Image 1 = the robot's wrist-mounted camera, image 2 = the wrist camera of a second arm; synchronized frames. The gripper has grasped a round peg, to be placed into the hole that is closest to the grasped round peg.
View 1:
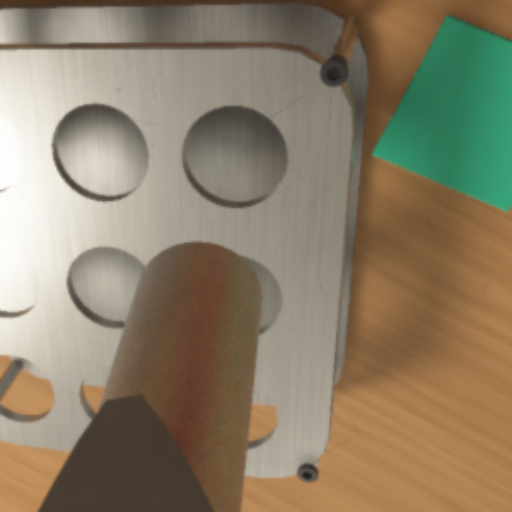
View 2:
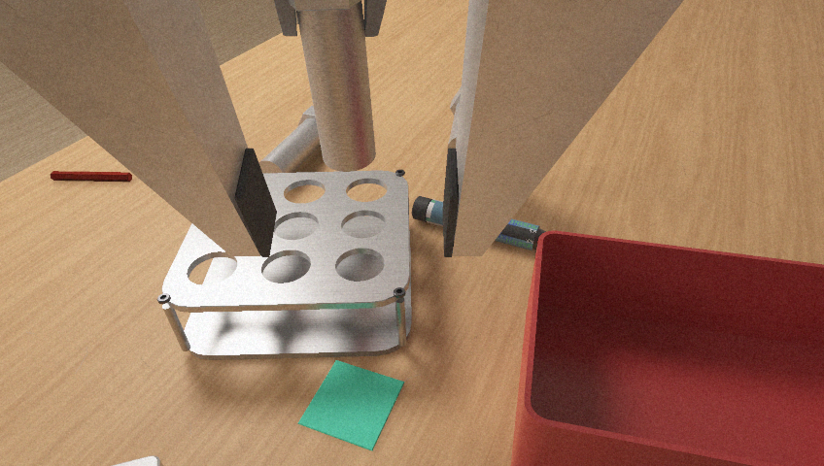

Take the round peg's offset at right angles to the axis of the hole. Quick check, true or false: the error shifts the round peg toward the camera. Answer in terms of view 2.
True
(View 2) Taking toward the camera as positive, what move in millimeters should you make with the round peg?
-7.7 mm
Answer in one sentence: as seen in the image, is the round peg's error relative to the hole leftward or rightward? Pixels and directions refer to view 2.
Its error is rightward.
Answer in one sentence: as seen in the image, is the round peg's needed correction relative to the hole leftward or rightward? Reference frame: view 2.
Its needed correction is leftward.
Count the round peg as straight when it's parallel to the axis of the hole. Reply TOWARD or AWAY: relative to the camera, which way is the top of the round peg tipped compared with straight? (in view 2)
TOWARD
